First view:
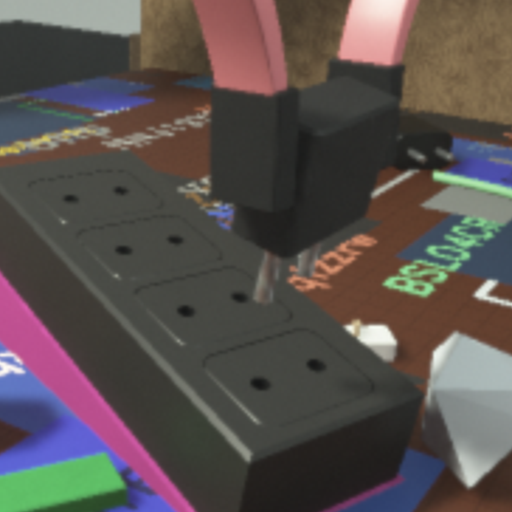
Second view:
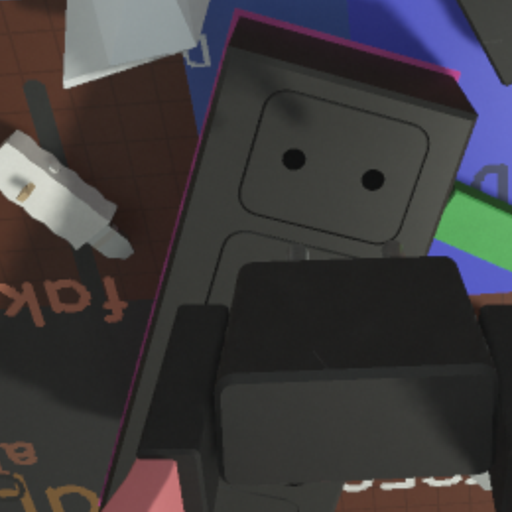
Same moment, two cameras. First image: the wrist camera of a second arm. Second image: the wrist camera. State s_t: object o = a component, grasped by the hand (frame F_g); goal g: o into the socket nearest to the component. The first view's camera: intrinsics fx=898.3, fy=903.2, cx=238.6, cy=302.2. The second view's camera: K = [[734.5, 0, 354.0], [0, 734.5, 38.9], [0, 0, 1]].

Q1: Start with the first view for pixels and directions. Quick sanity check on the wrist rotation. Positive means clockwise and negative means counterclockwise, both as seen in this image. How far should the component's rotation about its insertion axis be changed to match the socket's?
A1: 18°

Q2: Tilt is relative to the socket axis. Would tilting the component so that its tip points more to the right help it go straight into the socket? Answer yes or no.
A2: yes

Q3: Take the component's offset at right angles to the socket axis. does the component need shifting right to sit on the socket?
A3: yes

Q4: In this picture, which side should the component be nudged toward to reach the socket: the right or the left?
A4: It should be nudged toward the right.

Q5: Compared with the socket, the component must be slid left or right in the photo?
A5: Right

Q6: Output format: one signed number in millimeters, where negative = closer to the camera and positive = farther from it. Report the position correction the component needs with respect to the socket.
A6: -2

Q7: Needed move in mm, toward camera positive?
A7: 2 mm

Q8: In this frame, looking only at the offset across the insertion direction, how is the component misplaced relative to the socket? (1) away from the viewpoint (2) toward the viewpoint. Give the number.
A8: 1
